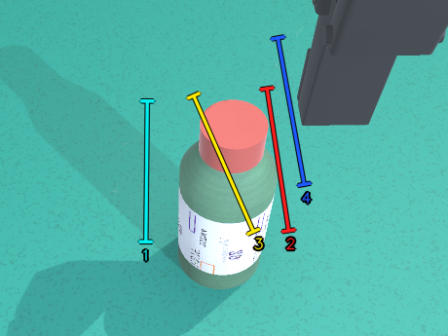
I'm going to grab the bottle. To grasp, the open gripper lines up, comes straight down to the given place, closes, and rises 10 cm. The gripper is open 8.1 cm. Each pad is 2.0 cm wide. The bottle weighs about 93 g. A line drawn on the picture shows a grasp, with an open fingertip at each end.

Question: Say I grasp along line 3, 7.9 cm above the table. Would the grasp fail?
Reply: No
